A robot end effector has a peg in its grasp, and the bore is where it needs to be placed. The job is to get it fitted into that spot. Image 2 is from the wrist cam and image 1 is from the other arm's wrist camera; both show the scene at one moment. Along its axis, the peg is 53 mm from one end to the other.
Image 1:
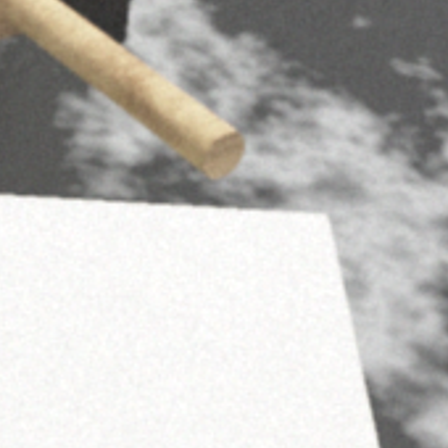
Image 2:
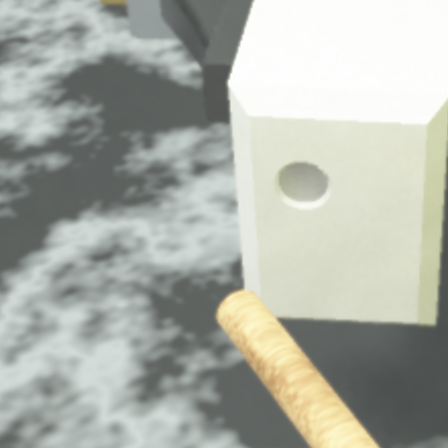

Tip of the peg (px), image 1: (224, 155)
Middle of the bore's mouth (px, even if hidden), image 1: (190, 315)
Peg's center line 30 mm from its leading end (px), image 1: (39, 16)
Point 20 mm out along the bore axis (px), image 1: (179, 169)
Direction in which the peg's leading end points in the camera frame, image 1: [0.57, 0.48, -0.67]
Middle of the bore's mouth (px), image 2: (302, 185)
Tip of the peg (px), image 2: (238, 309)
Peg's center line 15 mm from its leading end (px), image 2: (312, 405)
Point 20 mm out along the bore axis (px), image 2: (281, 299)
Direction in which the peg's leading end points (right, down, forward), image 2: [-0.55, -0.55, 0.63]
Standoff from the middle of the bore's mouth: 22.1 mm
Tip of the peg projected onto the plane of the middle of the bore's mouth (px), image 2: (267, 181)
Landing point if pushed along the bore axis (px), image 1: (244, 315)

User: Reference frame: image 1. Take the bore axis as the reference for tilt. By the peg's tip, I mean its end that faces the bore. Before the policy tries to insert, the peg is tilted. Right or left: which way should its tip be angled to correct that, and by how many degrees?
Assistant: Left, 34 degrees

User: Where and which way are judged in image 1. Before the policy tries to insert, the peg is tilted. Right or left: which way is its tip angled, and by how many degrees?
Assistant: Right, 34 degrees

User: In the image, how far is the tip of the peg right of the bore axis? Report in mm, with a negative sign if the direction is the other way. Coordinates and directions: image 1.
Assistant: 4.0

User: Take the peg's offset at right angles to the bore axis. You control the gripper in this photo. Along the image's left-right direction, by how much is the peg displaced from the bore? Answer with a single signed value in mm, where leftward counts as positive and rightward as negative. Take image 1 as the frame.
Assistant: -4.0 mm

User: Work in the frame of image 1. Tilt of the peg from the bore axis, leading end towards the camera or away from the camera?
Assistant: Away
